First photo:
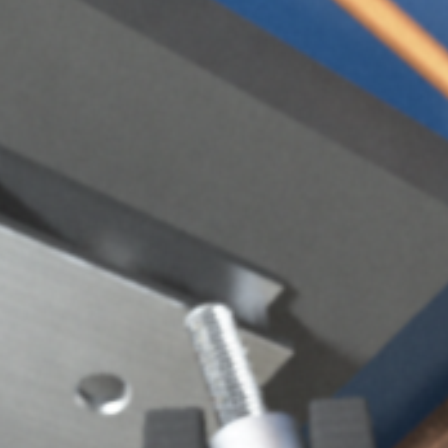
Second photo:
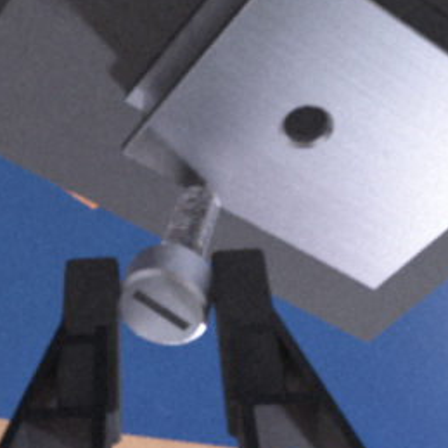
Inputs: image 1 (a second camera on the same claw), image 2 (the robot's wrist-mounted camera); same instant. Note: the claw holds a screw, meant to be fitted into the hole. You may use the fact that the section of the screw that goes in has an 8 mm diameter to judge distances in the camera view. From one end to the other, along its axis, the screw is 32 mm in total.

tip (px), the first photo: [208, 318]
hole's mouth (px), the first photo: [102, 393]
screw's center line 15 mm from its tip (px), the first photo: [234, 392]
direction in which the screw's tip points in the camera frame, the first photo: [-0.31, -0.73, 0.61]
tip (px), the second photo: [199, 202]
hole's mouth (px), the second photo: [306, 127]
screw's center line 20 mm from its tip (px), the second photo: [177, 265]
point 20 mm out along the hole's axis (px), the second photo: [319, 200]
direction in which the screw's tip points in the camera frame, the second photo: [0.20, -0.47, 0.86]
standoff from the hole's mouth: 1 mm
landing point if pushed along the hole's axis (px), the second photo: [199, 199]
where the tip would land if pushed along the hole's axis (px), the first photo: [207, 314]
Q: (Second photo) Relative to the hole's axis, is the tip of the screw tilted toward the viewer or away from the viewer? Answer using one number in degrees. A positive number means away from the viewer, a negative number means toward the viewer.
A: 10
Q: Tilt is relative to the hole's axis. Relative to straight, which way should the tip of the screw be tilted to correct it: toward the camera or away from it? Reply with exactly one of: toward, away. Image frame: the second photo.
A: toward
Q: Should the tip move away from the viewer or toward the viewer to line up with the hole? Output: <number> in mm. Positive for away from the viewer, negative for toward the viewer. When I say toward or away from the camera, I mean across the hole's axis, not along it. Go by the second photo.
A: -15
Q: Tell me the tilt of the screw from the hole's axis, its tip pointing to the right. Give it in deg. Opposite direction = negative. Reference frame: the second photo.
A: 11
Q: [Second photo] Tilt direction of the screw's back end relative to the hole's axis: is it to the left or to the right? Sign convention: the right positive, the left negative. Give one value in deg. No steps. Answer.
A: -11
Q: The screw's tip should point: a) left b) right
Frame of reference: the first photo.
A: b
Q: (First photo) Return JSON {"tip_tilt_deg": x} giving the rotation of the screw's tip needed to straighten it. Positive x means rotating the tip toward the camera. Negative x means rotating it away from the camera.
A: {"tip_tilt_deg": -8}
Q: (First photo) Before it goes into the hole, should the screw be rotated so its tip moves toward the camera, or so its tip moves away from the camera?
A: It should be rotated so its tip moves away from the camera.
